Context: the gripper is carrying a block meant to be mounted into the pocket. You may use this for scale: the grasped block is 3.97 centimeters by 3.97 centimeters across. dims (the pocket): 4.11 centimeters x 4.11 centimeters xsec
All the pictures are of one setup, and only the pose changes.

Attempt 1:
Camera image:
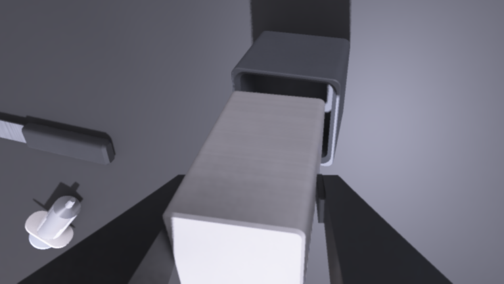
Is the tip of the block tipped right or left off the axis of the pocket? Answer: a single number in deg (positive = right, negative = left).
-4
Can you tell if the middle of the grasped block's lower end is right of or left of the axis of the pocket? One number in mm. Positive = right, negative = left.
-0.5
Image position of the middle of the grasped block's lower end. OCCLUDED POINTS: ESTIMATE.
(278, 131)

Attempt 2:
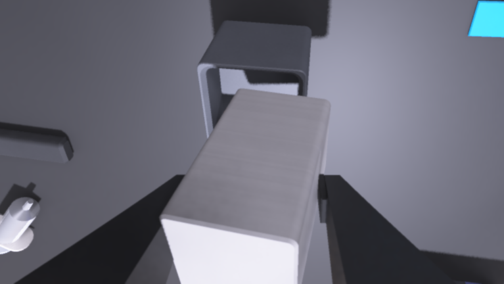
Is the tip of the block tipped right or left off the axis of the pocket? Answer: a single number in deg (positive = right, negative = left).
+7
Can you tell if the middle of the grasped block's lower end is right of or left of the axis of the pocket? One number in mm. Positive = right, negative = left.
+15.4
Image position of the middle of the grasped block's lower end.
(283, 129)

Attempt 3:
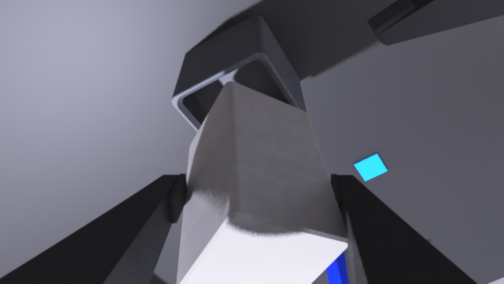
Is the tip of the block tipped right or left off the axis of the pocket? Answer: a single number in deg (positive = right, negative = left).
-3
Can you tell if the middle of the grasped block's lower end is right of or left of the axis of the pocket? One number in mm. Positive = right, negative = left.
+2.5
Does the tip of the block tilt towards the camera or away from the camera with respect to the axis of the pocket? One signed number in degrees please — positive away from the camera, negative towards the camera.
0
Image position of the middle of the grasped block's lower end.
(249, 130)

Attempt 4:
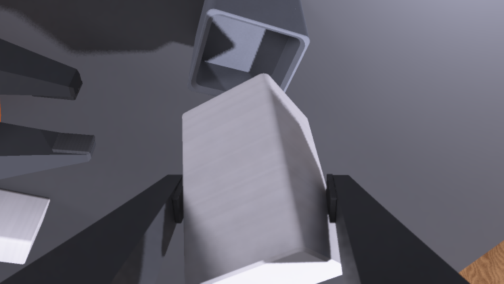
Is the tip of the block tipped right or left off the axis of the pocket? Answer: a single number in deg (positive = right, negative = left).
-6
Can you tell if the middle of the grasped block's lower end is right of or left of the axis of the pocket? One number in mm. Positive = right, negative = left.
+0.6
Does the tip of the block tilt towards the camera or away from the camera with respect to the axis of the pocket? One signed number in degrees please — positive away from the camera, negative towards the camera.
-7
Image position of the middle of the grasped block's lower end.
(248, 116)

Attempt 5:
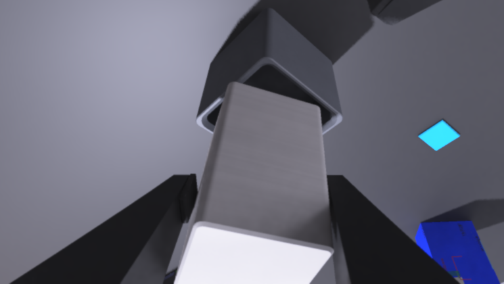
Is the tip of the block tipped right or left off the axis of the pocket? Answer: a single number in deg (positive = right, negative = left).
+2
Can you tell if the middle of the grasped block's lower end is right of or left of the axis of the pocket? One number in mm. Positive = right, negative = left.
-2.9
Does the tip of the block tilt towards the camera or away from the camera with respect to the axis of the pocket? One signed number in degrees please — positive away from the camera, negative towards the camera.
+2
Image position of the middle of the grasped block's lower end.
(263, 127)

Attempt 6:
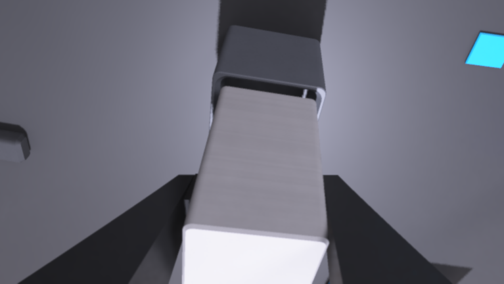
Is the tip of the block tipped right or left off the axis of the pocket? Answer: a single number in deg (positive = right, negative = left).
0
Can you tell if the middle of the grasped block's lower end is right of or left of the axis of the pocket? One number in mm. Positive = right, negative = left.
+0.1
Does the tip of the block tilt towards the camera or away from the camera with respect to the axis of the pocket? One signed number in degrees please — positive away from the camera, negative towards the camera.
+1
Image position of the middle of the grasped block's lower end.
(263, 128)

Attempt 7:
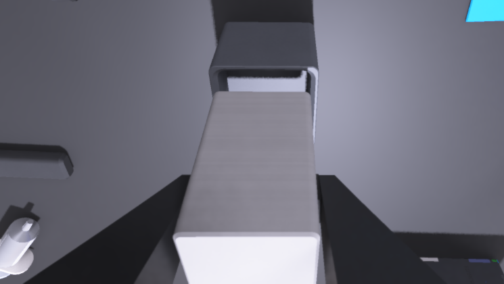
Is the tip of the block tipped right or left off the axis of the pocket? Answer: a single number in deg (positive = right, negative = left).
0
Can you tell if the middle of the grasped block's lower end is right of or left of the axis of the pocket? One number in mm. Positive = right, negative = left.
0.0
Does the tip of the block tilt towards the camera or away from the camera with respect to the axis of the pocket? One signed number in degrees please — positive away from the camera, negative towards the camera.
0
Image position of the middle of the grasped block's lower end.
(264, 127)

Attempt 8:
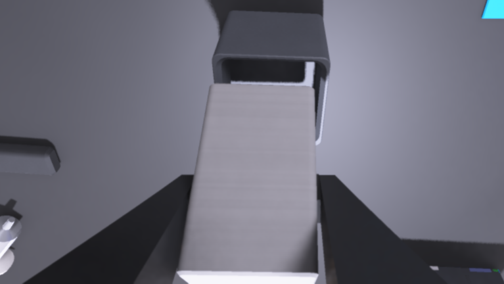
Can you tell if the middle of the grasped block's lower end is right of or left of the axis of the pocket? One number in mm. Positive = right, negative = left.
-2.8
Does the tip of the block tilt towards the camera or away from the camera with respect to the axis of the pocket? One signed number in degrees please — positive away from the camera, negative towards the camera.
-19
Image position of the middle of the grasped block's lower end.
(263, 112)
